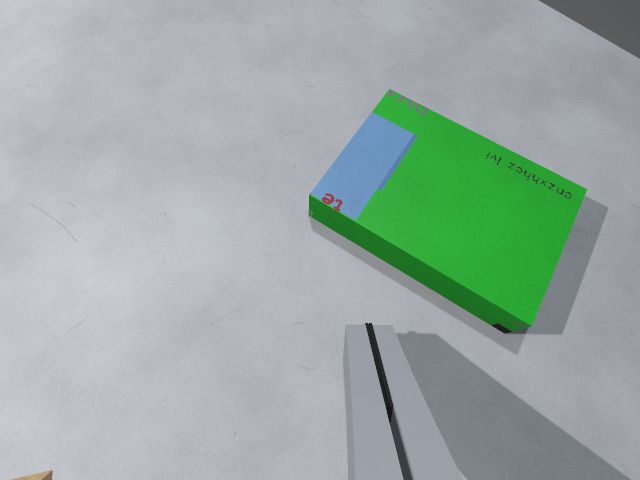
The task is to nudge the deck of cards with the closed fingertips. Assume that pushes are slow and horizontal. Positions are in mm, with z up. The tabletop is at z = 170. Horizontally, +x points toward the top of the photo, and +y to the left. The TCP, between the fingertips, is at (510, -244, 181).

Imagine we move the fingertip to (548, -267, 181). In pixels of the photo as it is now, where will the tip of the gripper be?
(421, 237)

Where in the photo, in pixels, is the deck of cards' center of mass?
(443, 202)

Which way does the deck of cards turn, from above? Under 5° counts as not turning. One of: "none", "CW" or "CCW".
none
